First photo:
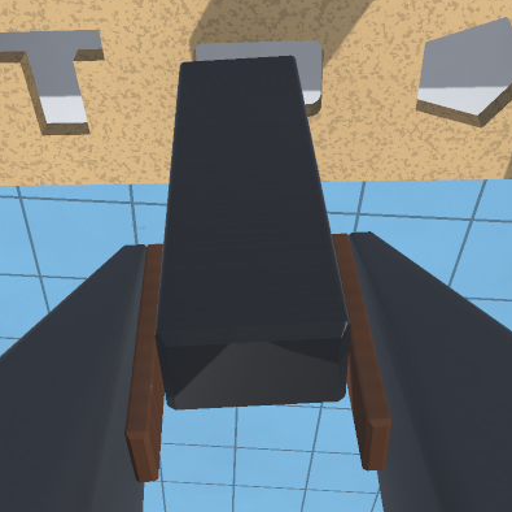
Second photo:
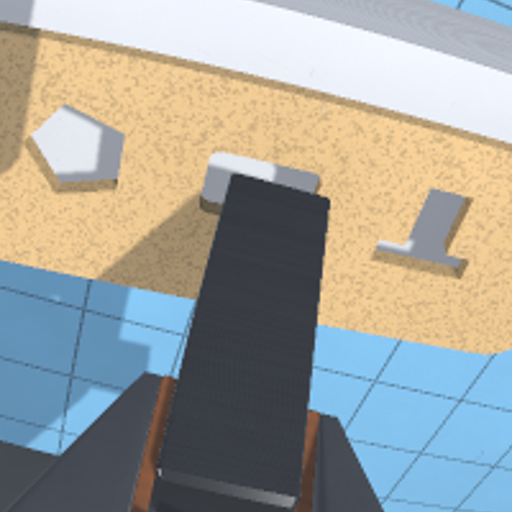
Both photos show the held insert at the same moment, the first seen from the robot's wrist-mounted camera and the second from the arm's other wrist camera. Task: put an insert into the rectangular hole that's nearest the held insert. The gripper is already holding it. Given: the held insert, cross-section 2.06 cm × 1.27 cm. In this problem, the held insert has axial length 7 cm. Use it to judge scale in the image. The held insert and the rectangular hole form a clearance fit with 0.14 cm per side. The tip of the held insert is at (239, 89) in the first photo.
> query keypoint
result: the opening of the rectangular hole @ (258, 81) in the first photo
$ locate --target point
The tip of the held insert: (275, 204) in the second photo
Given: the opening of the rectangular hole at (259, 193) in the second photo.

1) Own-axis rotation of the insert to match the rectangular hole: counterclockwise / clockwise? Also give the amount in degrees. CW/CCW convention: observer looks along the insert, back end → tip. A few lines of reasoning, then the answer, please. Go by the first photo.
Across its tip, its midline runs from (188, 92) to (289, 86)
Matched to the rectangular hole, that would run from (188, 92) to (289, 86)
So it's rolled about 0°
Answer: 0°

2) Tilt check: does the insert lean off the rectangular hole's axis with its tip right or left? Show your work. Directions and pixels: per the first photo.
Tip at (239, 89)
50 mm back along its center line: (248, 261)
If it were straight, that would be at (221, 287)
The difference has a component of 24.9 px right
At about 7.57 px/mm, that's 24.9 / 7.57 = 3.3 mm
Its back end leans asin(3.3 / 50) = 4° that way, so its tip points left
Answer: Left

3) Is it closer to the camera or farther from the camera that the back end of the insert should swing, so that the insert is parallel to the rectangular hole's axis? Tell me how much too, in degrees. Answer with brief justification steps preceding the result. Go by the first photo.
If it were straight, the insert would be seen about 31° from end-on
It's seen about 26° from end-on
Its back end leans 31 - 26 = 5° closer to the camera, so its tip points farther from the camera
Answer: 5° farther
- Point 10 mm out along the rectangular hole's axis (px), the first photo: (257, 111)
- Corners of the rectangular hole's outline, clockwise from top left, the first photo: (191, 43), (323, 40), (321, 116), (199, 118)
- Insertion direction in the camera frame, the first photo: [0.05, -0.72, 0.69]
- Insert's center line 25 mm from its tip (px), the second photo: (258, 291)
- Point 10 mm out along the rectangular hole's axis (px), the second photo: (257, 221)
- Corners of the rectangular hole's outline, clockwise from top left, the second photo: (211, 149), (324, 175), (304, 233), (197, 210)
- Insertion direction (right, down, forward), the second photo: [-0.08, -0.65, 0.75]
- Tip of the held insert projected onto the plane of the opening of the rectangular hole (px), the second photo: (275, 197)
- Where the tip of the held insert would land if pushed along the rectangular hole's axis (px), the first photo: (239, 81)

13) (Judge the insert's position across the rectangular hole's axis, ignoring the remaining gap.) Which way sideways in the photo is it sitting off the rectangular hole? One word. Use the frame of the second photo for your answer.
right

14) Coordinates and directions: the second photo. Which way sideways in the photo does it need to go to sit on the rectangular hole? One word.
left
